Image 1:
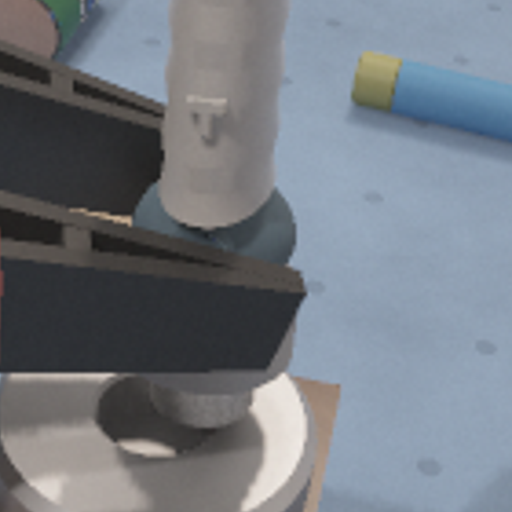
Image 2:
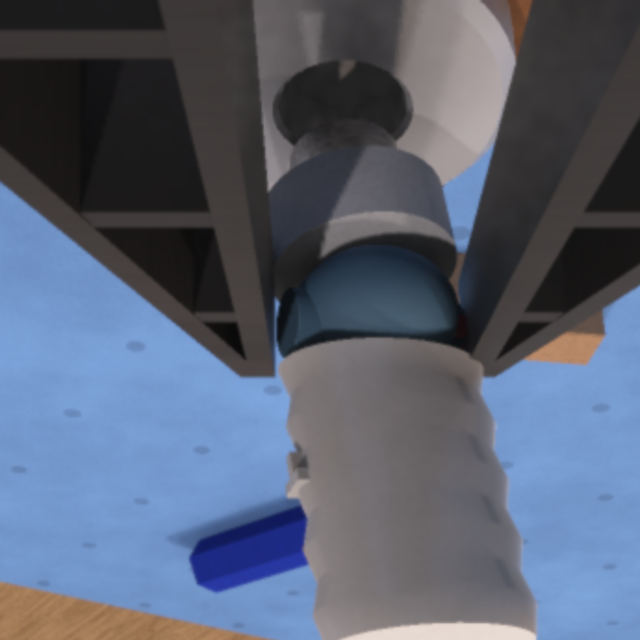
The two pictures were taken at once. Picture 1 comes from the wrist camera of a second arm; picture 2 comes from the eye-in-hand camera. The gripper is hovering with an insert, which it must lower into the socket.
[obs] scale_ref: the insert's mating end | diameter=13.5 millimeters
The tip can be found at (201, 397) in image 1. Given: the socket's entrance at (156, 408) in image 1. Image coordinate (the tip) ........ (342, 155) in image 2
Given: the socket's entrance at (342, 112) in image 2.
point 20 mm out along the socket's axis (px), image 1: (166, 288)
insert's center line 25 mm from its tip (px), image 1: (214, 226)
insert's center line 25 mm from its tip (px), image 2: (374, 324)
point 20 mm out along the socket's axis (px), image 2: (344, 247)
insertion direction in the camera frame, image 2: [0.00, -0.88, 0.47]
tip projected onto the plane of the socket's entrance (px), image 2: (342, 144)
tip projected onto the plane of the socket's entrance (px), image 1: (200, 407)
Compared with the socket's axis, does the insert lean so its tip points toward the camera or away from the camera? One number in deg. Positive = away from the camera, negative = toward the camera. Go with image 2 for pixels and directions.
0
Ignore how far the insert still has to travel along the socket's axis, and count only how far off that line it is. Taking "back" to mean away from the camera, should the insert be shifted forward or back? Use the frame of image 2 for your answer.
forward
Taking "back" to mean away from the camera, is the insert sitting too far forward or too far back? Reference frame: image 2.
too far back
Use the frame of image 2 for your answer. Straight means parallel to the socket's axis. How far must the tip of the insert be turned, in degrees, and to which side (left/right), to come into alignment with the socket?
8 degrees, right
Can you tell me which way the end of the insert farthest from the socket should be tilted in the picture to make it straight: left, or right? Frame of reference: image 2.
Left
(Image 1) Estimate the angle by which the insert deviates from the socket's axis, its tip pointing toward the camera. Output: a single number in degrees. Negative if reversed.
8
